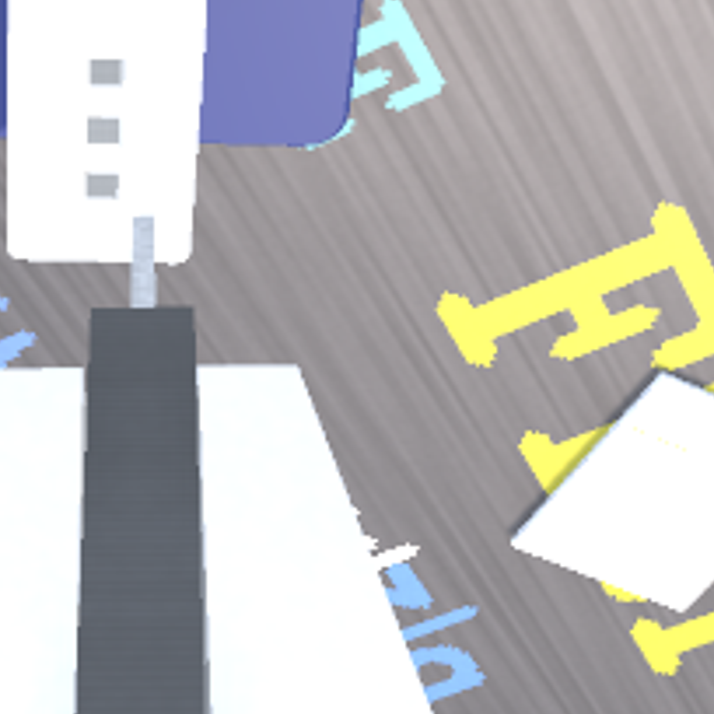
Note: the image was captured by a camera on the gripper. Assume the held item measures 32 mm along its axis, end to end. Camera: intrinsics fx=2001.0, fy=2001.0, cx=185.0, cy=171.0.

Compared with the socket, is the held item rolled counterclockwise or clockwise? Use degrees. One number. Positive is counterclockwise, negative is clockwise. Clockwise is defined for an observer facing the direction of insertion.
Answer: 3

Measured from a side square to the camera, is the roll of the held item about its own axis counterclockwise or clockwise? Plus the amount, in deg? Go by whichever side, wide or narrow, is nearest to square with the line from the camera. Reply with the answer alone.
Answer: counterclockwise, 1°

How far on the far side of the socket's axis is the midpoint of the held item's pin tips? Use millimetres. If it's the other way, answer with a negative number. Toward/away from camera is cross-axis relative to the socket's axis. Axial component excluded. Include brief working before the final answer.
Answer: Leading end at (144, 282), socket at (103, 132)
Gap along the axis ≈ 7.9 mm
Pushed straight in, it lands at (142, 186)
Its miss has a component of 54.2 px farther from the camera
Scale that way ≈ 15.9 px/mm
Offset = 54.2 / 15.9 = 3.4 mm
Answer: 3.4
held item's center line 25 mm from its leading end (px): (141, 691)
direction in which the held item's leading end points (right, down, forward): [-0.01, -0.58, 0.81]
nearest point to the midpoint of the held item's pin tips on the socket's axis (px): (102, 226)
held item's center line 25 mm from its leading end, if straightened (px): (150, 691)
